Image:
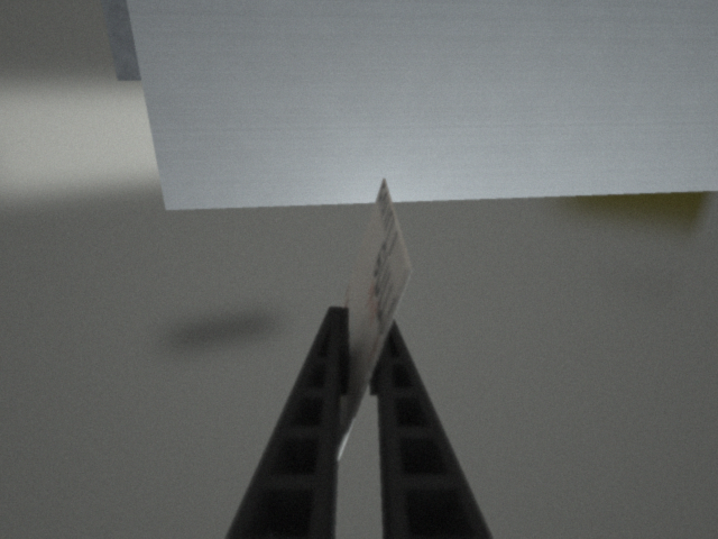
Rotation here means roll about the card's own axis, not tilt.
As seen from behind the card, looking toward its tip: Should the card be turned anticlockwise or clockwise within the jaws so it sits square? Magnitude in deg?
17° anticlockwise
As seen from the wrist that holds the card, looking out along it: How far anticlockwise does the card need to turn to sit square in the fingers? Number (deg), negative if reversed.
17
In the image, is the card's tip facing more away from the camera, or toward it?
away
